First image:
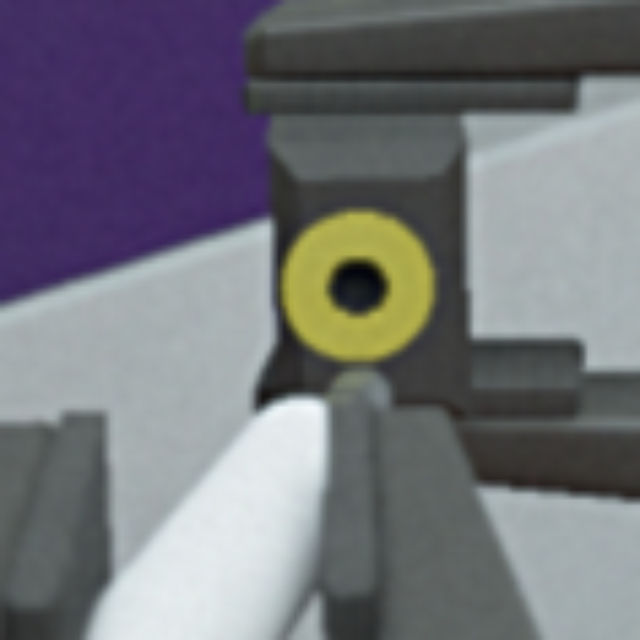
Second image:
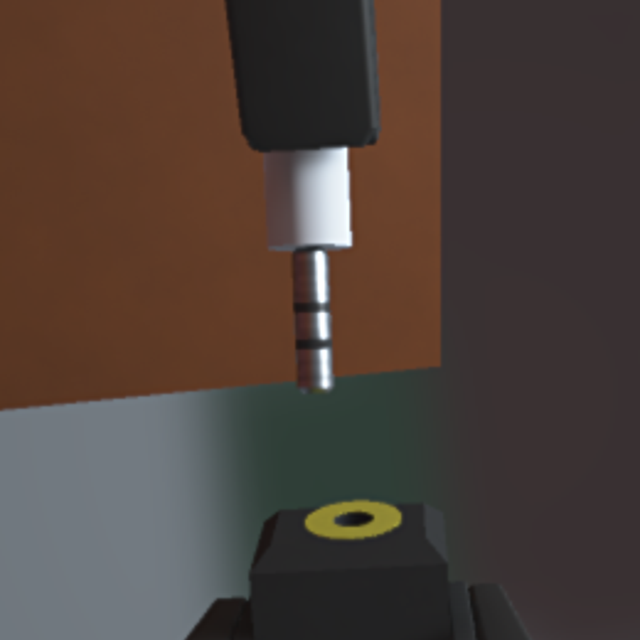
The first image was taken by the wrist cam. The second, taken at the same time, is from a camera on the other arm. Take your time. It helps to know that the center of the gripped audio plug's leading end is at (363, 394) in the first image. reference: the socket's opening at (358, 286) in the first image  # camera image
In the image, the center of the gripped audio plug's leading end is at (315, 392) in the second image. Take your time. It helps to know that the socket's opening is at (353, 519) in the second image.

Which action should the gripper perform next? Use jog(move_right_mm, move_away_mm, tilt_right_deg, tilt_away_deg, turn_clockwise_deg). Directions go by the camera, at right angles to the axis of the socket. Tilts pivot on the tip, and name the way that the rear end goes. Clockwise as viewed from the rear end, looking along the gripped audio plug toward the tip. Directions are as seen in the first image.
jog(-0.1, -2.9, 14, 0, 0)
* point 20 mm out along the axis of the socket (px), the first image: (361, 380)
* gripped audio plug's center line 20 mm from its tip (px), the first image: (278, 511)
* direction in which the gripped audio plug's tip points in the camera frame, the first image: [0.16, -0.16, 0.97]
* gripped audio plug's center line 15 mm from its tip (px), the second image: (308, 237)
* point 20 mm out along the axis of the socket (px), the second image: (341, 325)
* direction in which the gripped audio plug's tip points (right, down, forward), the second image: [0.04, 1.00, 0.05]
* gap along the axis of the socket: 13 mm
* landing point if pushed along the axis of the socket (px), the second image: (324, 521)
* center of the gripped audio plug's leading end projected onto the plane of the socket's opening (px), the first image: (361, 330)
